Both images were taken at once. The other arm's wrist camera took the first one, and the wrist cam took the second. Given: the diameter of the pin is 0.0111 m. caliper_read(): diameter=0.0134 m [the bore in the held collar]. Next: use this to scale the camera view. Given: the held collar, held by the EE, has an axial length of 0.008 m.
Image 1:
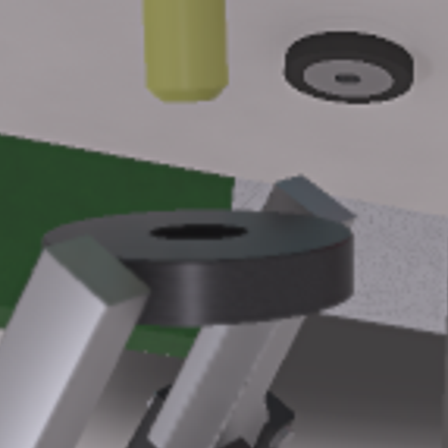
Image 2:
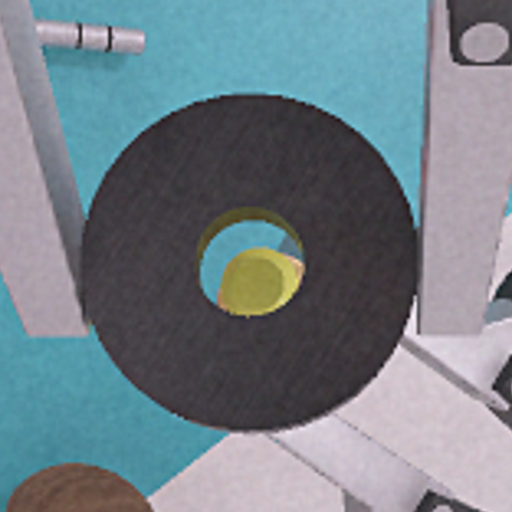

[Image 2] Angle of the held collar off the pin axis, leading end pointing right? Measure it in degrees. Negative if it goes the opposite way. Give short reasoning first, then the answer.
Leading end at (252, 272)
10 mm back along its center line: (248, 257)
If it were straight, that would be at (244, 257)
The difference has a component of 3.6 px right
At about 8.27 px/mm, that's 3.6 / 8.27 = 0.4 mm
Its back end leans asin(0.4 / 10) = 2° that way, so its leading end points left
Final answer: -2

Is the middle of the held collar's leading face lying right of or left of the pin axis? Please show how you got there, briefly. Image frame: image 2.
Leading end at (252, 272), pin at (258, 284)
Gap along the axis ≈ 17.6 mm
Pushed straight on, it lands at (264, 295)
Its miss has a component of 6.3 px right
Scale that way ≈ 7.05 px/mm
Offset = 6.3 / 7.05 = 0.9 mm
Final answer: Right

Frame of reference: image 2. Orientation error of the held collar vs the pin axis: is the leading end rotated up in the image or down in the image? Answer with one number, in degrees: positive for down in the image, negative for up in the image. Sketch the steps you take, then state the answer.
Leading end at (252, 272)
10 mm back along its center line: (248, 257)
If it were straight, that would be at (244, 257)
The difference has a component of 0.1 px down in the image
At about 8.26 px/mm, that's 0.1 / 8.26 = 0.0 mm
Its back end leans asin(0.0 / 10) = 0° that way
Final answer: 0

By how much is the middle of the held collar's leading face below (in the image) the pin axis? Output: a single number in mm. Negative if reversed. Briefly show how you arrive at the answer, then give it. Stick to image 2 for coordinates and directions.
Leading end at (252, 272), pin at (258, 284)
Gap along the axis ≈ 17.6 mm
Pushed straight on, it lands at (264, 295)
Its miss has a component of 11.5 px down in the image
Scale that way ≈ 7.04 px/mm
Offset = 11.5 / 7.04 = 1.6 mm
Final answer: 1.6
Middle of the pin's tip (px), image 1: (187, 99)
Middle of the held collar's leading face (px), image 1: (198, 231)
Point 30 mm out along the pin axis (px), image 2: (235, 240)
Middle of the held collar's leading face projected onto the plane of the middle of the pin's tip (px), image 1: (193, 100)
